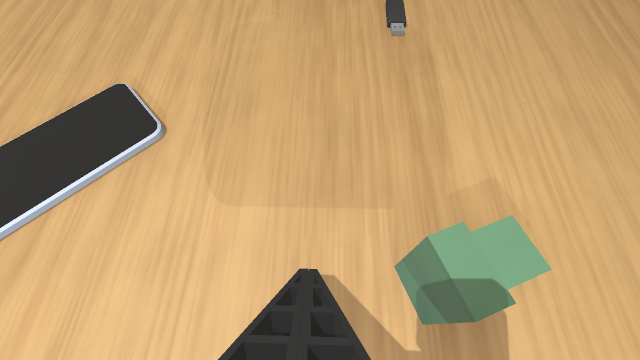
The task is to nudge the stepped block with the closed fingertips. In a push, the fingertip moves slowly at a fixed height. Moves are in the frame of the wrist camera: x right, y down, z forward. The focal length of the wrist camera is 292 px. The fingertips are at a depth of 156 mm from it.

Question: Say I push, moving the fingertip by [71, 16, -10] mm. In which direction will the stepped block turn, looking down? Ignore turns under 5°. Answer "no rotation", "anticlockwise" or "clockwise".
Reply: anticlockwise
